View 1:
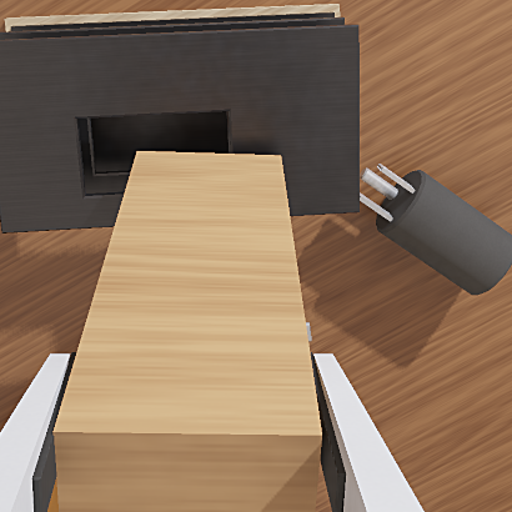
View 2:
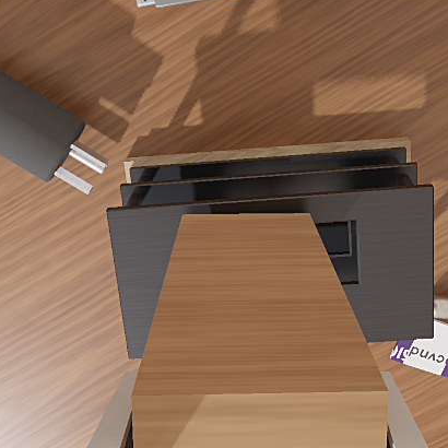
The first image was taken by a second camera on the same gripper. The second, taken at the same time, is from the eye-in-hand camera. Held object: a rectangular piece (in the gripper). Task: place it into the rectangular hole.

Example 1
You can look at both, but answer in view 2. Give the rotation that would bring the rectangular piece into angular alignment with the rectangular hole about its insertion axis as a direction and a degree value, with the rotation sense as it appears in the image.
anticlockwise 4 deg
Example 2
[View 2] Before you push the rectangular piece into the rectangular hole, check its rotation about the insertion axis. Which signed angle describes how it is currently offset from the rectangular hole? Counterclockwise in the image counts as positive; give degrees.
-4°
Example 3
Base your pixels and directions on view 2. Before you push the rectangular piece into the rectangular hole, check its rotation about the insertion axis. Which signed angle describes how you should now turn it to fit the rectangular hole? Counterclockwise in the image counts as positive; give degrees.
+4°
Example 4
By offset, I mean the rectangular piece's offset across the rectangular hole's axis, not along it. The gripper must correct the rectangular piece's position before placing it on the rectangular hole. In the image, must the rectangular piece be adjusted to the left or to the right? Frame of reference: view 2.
To the right
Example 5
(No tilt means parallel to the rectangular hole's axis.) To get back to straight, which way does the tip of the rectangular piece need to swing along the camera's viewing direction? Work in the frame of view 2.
Toward the camera
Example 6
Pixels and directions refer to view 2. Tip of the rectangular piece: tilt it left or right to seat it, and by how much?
Right by 2°
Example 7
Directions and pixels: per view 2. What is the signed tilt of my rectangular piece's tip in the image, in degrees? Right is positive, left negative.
-2°
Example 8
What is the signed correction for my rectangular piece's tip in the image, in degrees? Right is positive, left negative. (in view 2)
2°
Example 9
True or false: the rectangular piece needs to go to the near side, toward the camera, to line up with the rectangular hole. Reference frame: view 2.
False
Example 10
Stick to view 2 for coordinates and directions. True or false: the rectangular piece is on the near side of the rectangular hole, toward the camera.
True
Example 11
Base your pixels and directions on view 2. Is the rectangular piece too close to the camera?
Yes.
